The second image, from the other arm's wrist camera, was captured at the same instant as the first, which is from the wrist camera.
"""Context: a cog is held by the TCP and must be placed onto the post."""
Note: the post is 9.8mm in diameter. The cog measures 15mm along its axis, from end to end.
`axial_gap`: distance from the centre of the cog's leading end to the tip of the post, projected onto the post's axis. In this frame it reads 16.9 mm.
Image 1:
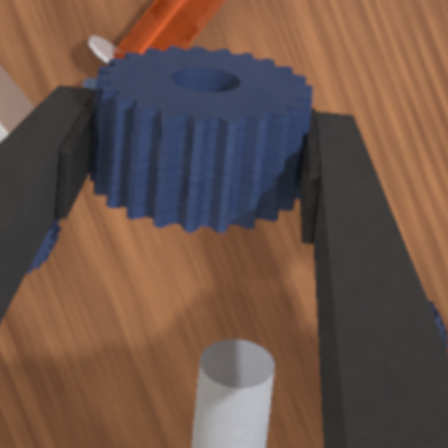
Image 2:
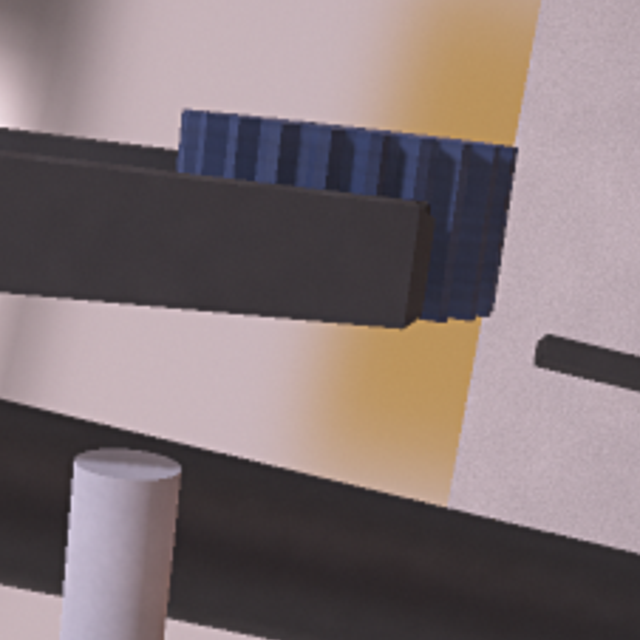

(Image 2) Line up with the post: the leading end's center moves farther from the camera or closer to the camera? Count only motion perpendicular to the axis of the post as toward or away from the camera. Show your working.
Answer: Image 2: leading end at (329, 290), post at (128, 463)
Image 1: leading end at (197, 178), post at (237, 362)
Let g be the gap along the axis, d the offset away from image 2's camera, and s the offset to the right in image 2
s ≈ 16.9 mm
In image 2 it looks 18.1 mm out along the axis: 0.96 g + 0.28 d - 0.02 s = 18.1
In image 1 it looks -8.6 mm across the axis (right is positive): -1.0 d - 0.03 s = -8.6
Solving: g = 16.8 mm, d = 8.1 mm
Answer: closer
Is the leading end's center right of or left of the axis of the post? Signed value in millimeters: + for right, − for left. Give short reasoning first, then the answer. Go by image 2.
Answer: Leading end at (329, 290), post at (128, 463)
Gap along the axis ≈ 16.9 mm
Pushed straight on, it lands at (308, 460)
Its miss has a component of 178.7 px right
Scale that way ≈ 10.55 px/mm
Offset = 178.7 / 10.55 = 16.9 mm
Answer: 16.9
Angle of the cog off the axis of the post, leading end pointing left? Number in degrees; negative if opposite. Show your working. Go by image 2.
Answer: Leading end at (329, 290)
10 mm back along its center line: (342, 184)
If it were straight, that would be at (342, 184)
The difference has a component of 0.0 px left
At about 10.68 px/mm, that's 0.0 / 10.68 = 0.0 mm
Its tail end leans asin(0.0 / 10) = 0° that way
Answer: 0
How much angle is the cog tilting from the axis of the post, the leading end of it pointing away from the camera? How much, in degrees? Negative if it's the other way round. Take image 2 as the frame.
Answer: 0
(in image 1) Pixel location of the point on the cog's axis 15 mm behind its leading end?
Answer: (206, 81)
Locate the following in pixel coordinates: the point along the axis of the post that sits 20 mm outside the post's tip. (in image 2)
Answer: (148, 247)
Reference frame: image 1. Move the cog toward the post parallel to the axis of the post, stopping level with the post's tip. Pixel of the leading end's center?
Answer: (187, 284)
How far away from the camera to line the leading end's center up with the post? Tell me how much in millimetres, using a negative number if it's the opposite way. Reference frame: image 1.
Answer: -17.0
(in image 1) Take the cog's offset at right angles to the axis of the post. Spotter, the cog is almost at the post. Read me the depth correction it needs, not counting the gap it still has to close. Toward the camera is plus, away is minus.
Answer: +17.0 mm
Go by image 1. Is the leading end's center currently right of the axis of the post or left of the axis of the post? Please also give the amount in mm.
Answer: left, 8.0 mm
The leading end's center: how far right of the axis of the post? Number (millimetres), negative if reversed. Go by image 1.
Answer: -8.0
